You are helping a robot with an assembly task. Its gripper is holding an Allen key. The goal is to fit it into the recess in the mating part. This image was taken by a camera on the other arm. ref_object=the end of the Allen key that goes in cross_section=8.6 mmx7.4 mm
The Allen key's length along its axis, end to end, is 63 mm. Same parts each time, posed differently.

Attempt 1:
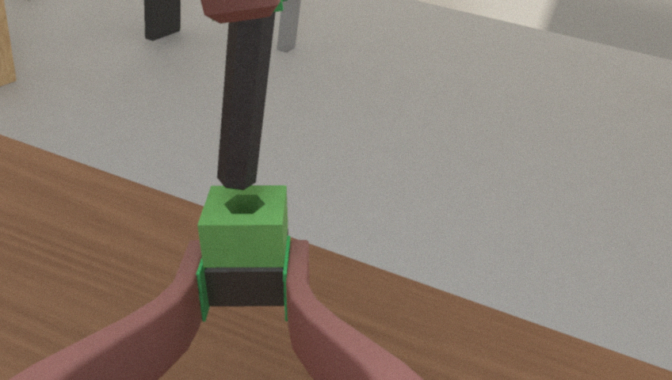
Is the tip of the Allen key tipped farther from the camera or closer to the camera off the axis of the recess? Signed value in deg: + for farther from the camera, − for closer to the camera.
0
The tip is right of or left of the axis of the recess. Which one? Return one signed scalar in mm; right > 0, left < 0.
-1.4
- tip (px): x=236, y=182
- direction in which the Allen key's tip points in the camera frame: [-0.16, 0.86, 0.48]

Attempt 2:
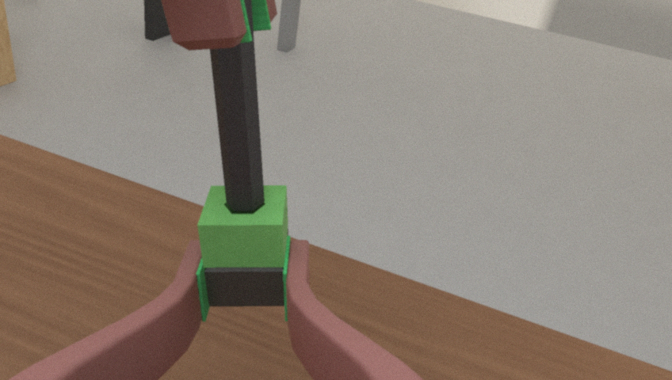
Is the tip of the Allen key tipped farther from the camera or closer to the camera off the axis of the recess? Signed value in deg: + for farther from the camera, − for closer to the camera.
0
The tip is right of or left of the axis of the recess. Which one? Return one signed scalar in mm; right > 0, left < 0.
+0.2
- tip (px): x=245, y=203
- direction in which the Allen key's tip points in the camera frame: [-0.01, 0.86, 0.51]

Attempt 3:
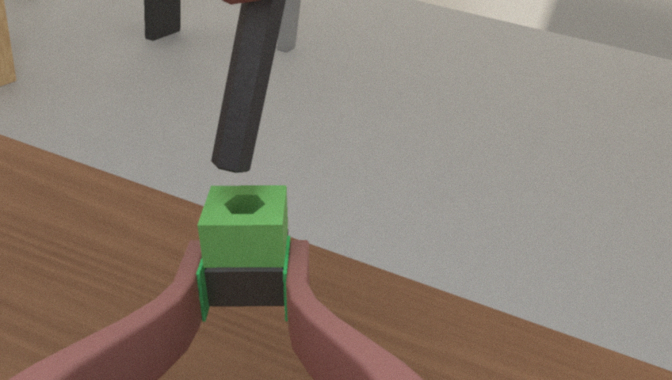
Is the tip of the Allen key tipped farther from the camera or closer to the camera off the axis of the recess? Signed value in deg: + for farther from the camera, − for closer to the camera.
-13
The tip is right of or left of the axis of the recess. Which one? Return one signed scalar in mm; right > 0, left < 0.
-2.4
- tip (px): x=230, y=167
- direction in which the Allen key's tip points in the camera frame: [-0.24, 0.94, 0.24]

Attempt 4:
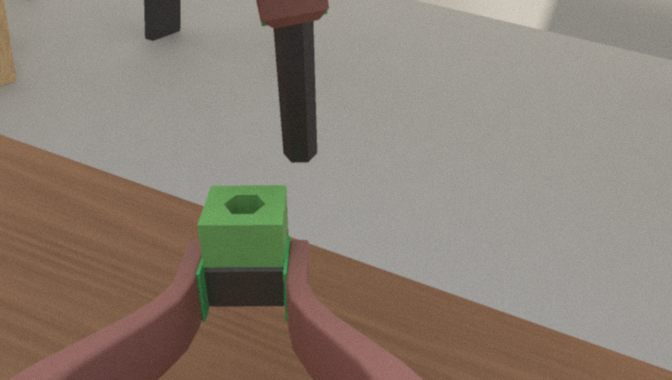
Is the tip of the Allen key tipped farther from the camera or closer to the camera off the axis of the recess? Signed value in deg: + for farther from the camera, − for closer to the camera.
+10
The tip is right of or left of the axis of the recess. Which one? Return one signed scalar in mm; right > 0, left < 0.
+13.7
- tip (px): x=300, y=154
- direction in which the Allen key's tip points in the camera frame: [0.01, 0.76, 0.65]

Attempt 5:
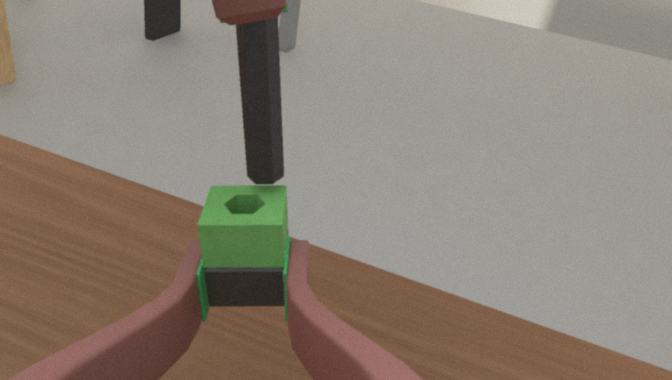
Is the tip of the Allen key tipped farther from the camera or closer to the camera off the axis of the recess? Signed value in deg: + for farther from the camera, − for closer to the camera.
-2
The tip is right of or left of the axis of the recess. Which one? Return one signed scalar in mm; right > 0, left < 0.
+5.2
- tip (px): x=265, y=177
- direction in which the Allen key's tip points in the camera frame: [0.00, 0.88, 0.47]

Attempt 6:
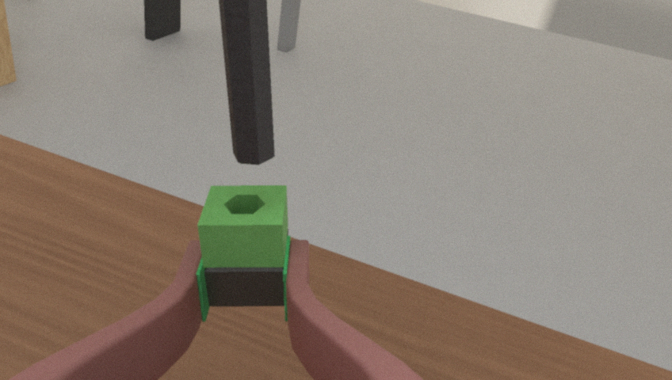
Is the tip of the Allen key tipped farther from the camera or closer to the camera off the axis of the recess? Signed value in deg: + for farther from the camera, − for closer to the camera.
0
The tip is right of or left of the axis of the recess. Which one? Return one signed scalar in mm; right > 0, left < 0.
+2.7
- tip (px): x=253, y=156
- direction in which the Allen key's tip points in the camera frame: [-0.01, 0.86, 0.51]

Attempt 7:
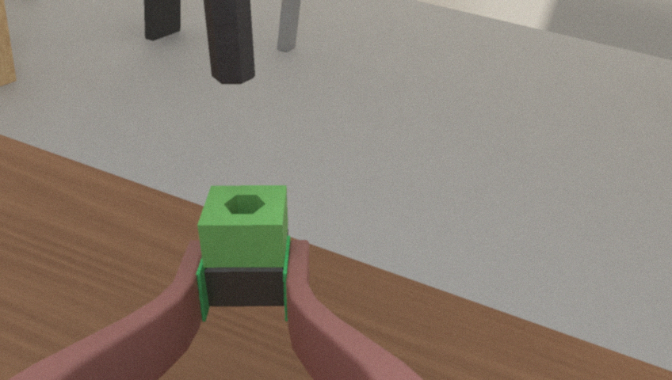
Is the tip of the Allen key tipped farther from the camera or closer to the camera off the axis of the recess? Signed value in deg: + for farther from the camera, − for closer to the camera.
0
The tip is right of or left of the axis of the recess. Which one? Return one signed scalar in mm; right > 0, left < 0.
0.0
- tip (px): x=233, y=78
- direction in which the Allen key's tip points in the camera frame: [-0.01, 0.86, 0.51]

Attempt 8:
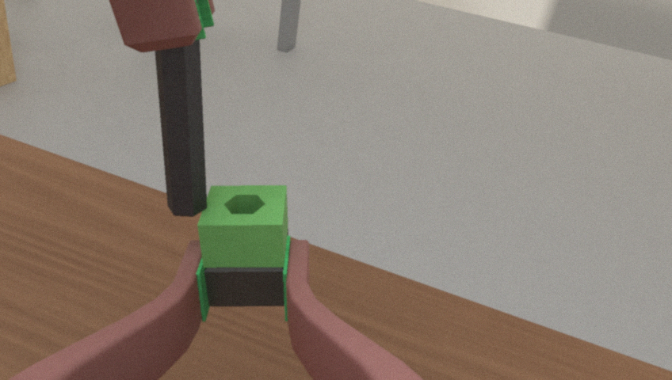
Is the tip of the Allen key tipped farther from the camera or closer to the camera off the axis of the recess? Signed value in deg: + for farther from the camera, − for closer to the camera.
-2
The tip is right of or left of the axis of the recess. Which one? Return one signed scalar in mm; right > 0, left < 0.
-12.4
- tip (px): x=187, y=209
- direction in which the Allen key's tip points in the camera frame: [-0.07, 0.88, 0.46]
